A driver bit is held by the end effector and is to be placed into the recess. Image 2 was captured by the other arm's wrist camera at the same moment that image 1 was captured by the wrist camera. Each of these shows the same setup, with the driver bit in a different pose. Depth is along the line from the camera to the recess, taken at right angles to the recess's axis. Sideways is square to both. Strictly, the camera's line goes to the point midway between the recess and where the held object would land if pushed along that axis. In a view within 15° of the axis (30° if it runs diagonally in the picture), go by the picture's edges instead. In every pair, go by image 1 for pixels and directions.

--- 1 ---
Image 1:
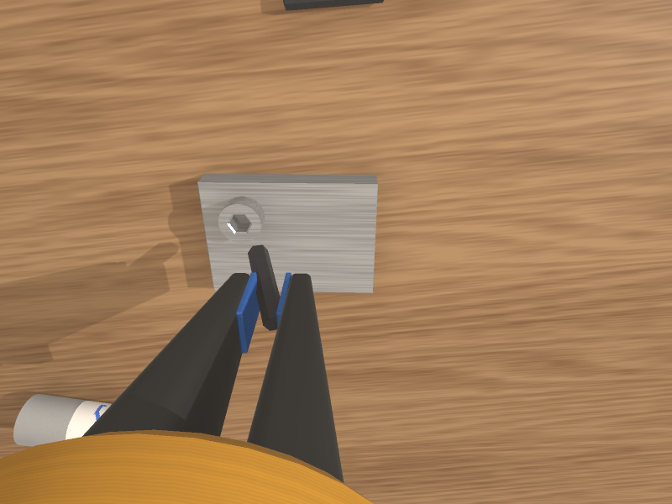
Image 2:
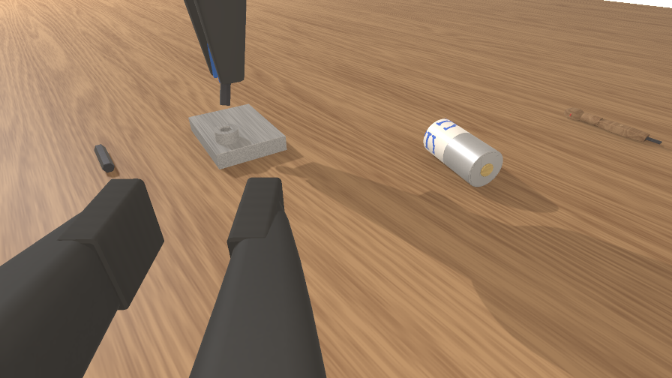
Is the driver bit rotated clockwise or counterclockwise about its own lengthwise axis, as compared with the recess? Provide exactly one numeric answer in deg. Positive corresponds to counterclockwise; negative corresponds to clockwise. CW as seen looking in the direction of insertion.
-4.1
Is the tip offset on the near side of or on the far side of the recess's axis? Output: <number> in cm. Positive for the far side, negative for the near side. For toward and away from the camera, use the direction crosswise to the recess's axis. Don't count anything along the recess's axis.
0.02
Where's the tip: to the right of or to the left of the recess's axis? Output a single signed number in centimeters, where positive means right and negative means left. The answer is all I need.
1.03
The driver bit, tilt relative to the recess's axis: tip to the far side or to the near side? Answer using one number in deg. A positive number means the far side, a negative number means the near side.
-7.9

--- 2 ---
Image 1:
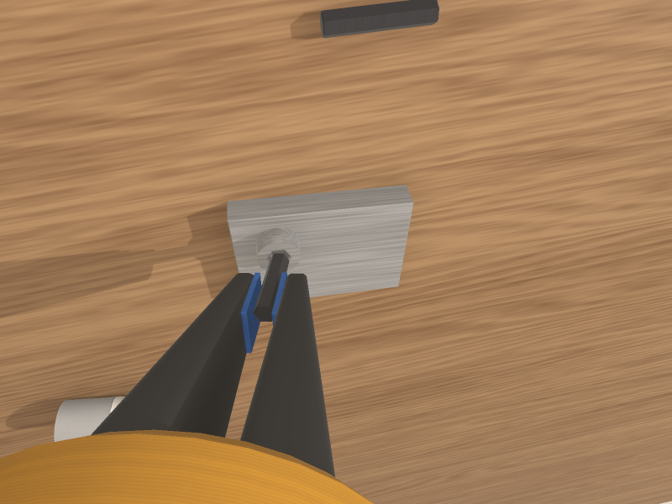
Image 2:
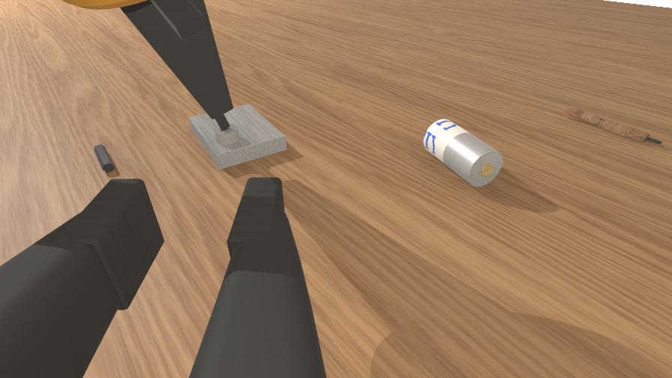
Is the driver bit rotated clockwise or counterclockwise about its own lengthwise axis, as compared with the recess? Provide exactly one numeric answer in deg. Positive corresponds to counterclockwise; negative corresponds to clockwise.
0.0
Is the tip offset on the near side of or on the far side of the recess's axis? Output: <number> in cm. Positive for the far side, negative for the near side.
-0.03
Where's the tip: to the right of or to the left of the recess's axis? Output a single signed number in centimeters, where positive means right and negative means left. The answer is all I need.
0.01
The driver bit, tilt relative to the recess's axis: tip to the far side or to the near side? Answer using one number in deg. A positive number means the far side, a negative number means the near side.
17.7

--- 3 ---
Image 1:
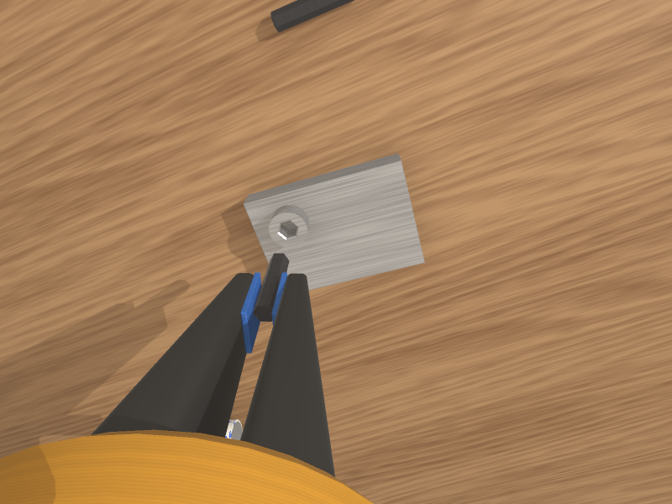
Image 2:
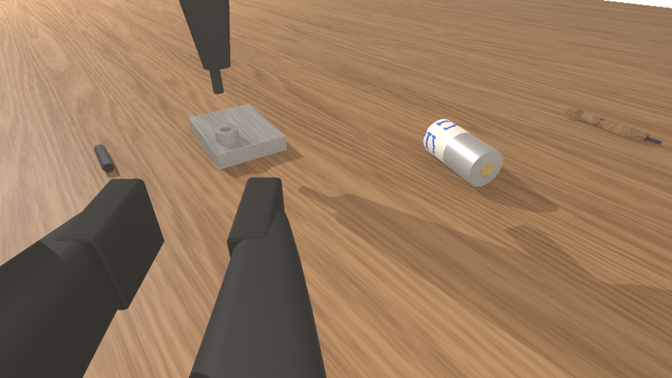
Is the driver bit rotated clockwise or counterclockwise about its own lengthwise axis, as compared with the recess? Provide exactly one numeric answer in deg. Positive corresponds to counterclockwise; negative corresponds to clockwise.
-16.0
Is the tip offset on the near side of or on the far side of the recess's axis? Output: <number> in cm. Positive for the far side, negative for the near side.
0.00
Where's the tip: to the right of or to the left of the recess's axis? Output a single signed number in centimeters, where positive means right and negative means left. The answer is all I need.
0.00
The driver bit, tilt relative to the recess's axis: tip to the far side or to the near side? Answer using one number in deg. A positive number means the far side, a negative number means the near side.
0.0
